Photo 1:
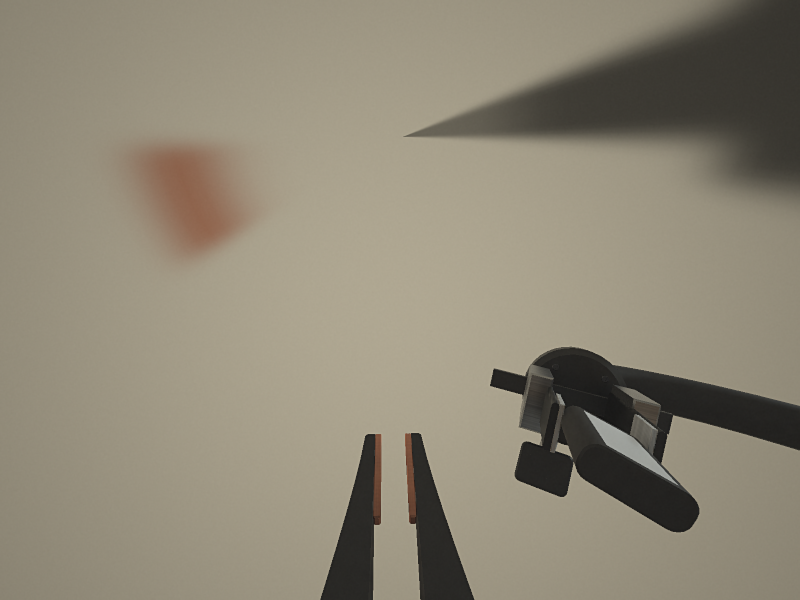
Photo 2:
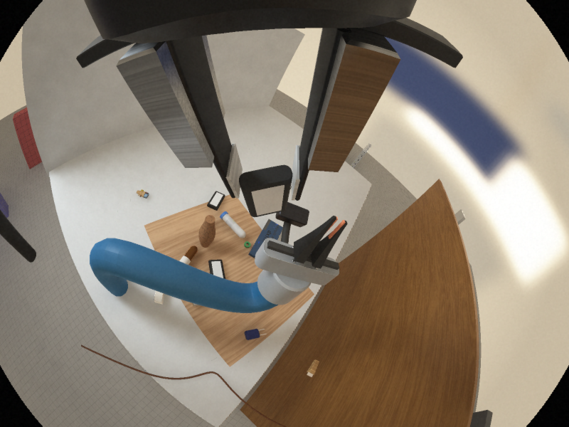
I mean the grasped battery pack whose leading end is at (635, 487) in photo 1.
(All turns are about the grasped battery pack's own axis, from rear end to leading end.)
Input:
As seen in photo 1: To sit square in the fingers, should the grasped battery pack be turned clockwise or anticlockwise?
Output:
Anticlockwise
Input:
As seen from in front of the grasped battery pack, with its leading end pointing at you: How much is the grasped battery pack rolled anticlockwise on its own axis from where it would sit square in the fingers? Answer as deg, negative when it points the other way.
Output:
-15
